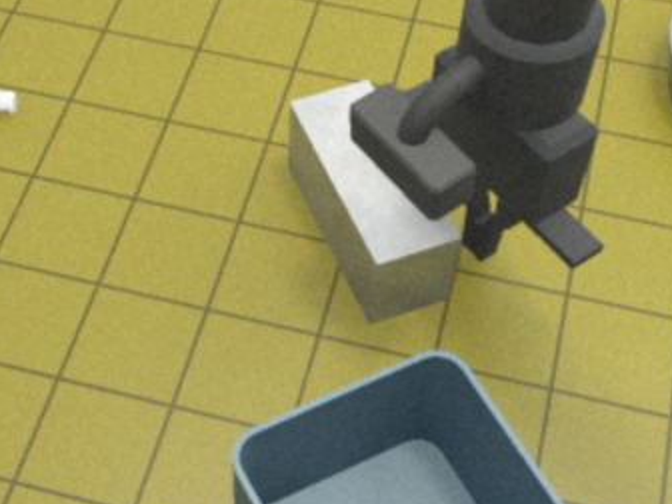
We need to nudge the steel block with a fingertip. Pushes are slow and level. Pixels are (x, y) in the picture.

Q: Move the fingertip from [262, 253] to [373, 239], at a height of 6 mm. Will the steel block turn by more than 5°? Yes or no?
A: Yes
